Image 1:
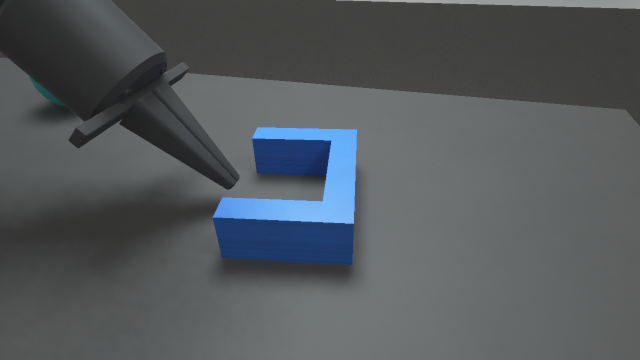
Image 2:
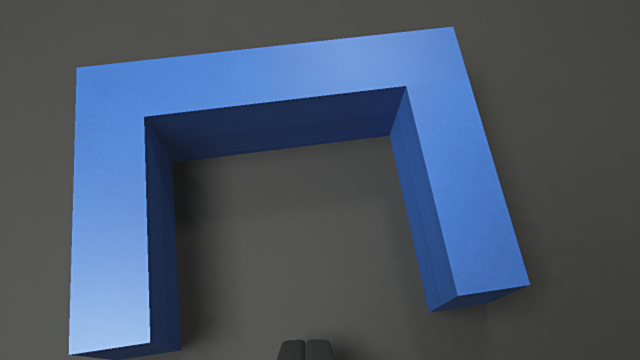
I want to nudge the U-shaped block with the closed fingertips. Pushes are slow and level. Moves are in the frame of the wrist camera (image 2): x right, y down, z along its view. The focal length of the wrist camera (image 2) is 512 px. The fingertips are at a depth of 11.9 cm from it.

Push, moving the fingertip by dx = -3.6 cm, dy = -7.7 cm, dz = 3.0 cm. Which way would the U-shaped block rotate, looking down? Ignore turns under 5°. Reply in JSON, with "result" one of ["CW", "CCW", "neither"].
{"result": "CW"}

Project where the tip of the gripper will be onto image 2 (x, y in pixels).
(185, 50)

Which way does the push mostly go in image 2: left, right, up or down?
up

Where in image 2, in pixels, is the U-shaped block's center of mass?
(284, 159)
